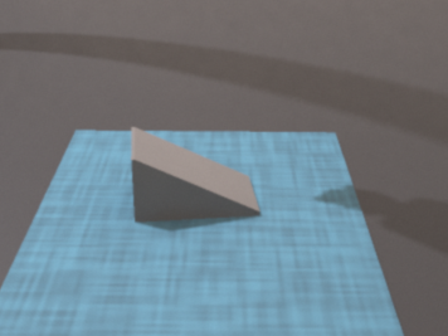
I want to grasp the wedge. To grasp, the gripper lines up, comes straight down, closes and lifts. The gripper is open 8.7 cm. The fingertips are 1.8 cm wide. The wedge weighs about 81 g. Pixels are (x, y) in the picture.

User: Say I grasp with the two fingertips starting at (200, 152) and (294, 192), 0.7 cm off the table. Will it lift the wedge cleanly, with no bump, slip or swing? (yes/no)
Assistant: no
